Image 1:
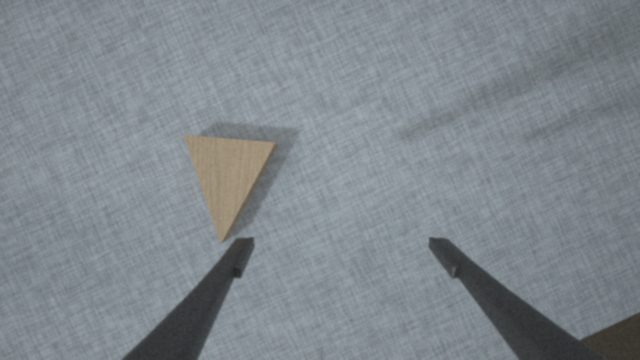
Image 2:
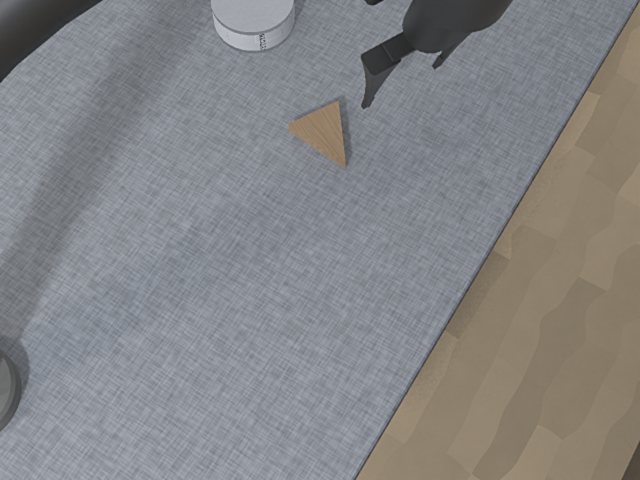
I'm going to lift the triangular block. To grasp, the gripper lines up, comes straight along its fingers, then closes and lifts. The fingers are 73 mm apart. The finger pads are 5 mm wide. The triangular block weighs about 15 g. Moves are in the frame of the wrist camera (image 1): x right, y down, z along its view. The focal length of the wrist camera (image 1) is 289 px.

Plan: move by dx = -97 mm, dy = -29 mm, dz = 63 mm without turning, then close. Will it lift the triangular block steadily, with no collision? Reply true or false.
false

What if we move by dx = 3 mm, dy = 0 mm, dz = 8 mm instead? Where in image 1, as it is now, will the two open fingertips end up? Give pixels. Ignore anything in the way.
[265, 237] and [428, 238]

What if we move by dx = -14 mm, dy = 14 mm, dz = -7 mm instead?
[214, 280] and [399, 280]

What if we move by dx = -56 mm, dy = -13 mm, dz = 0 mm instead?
[121, 211] and [295, 211]

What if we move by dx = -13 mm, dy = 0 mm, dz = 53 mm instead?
[253, 222] and [374, 223]
